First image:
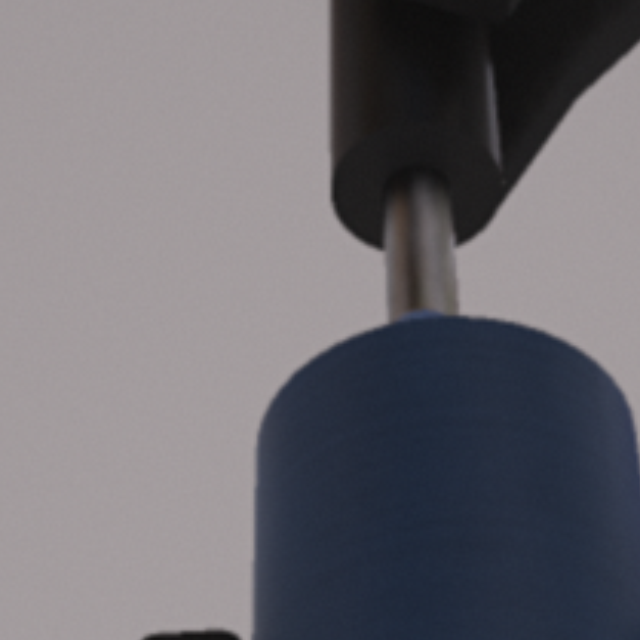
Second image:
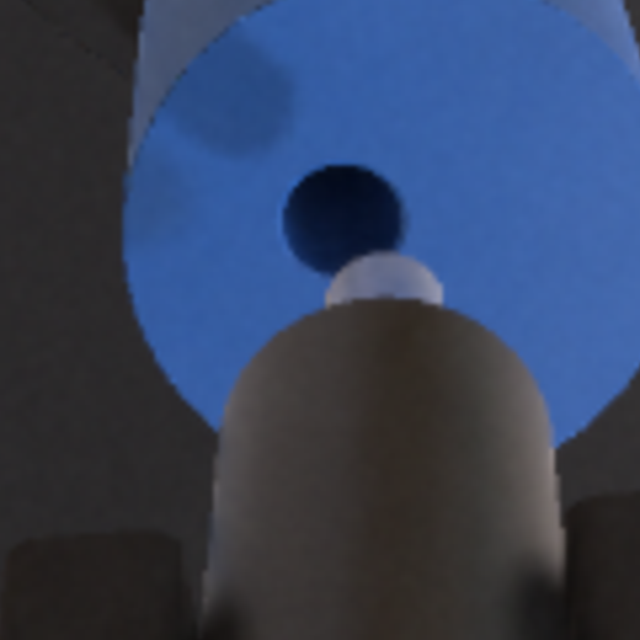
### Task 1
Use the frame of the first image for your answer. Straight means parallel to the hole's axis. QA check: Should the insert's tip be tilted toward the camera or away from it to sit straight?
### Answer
The tip should be tilted 2° toward the camera.
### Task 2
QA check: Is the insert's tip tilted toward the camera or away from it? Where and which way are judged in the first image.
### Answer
The tip is tilted 2° away from the camera.
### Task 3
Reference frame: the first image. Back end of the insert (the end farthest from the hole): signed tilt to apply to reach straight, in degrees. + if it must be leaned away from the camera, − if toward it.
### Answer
2°
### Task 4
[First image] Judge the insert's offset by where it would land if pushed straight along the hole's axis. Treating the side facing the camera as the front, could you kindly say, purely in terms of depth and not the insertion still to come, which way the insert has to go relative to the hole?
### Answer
Toward the front
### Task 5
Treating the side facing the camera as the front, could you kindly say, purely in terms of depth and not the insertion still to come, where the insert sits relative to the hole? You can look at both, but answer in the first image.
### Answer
Behind it
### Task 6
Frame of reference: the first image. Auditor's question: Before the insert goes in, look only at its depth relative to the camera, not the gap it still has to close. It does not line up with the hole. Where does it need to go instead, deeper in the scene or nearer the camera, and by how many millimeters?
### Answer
Nearer the camera, 1.6 mm
